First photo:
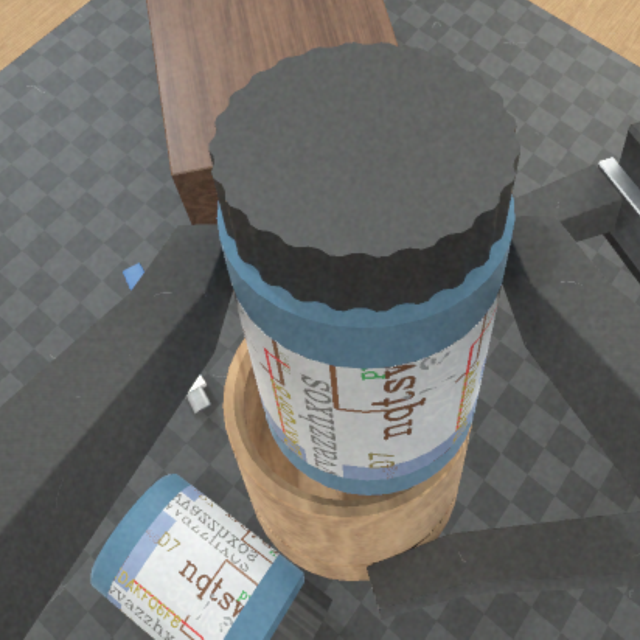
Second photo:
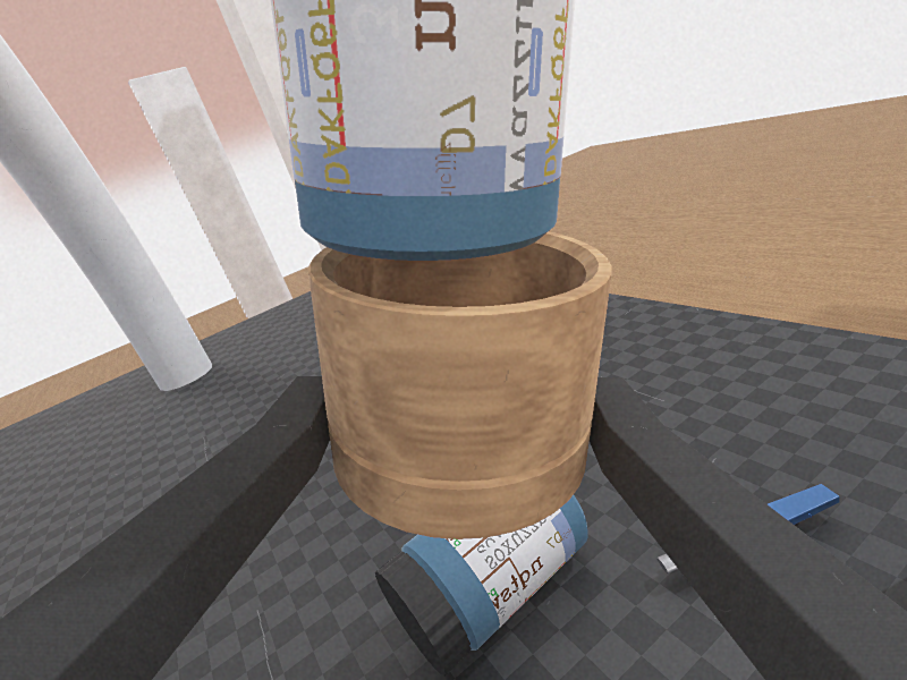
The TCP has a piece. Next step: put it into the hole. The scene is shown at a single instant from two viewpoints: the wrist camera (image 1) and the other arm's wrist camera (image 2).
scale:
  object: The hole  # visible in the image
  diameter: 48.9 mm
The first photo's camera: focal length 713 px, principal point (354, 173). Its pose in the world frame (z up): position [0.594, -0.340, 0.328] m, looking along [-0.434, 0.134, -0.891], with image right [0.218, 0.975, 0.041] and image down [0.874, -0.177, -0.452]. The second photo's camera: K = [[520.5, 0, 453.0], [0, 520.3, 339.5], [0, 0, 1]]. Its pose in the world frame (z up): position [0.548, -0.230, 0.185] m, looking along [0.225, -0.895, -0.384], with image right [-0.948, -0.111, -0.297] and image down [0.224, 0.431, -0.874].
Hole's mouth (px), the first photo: (348, 386)
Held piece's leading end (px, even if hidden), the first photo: (369, 390)
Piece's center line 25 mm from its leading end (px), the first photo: (368, 329)
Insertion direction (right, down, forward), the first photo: [0.03, 0.69, 0.72]
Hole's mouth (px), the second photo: (459, 256)
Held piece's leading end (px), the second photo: (429, 227)
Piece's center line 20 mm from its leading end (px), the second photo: (427, 109)
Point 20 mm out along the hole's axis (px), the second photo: (459, 147)
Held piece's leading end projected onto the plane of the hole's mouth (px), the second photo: (430, 261)
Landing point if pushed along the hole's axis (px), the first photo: (369, 404)
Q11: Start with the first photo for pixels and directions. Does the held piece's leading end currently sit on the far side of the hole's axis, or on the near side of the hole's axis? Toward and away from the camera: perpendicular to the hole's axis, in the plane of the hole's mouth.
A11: Near side
